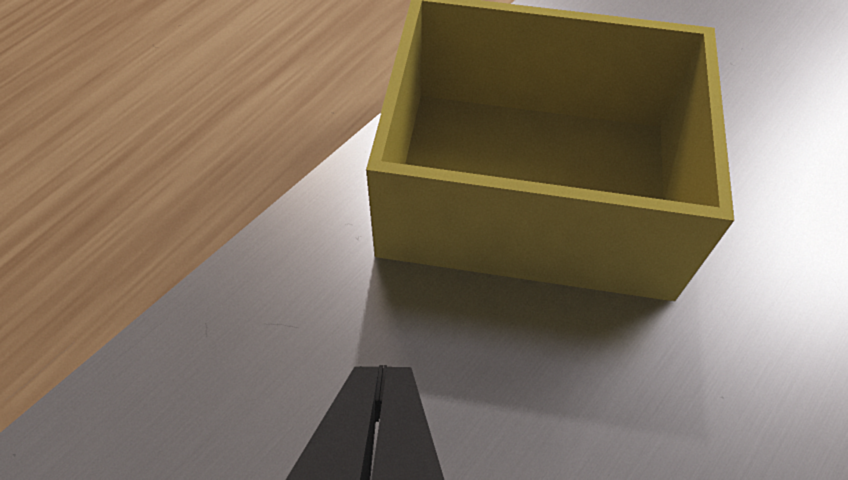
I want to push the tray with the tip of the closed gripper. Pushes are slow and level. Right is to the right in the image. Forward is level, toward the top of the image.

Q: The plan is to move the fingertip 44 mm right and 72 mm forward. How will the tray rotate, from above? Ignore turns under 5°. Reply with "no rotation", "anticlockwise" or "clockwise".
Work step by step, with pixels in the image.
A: The push goes from (383, 375) to (518, 172).
In the image, it goes mostly up.
The center of mass is at (539, 154). Projected to the push's height, it's at (545, 130).
The push's line passes through the center of mass.
Pushing up, through the center of mass, slides it with almost no turn.
Answer: no rotation

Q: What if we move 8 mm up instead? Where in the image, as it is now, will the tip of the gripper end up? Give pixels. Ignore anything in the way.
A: (382, 364)

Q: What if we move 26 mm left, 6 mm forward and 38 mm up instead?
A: (266, 293)
